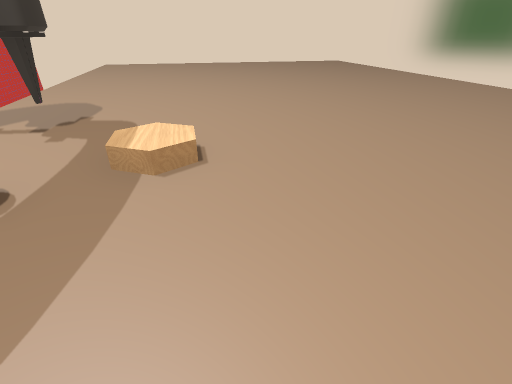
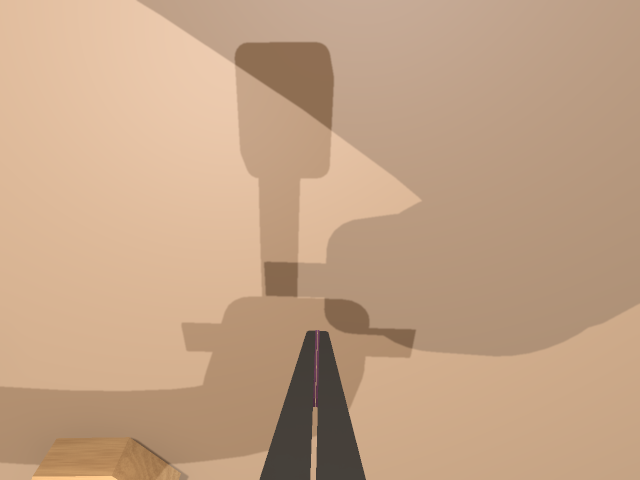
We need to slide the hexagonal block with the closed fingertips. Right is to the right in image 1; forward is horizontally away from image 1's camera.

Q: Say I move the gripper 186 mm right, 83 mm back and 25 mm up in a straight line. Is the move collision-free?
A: Yes
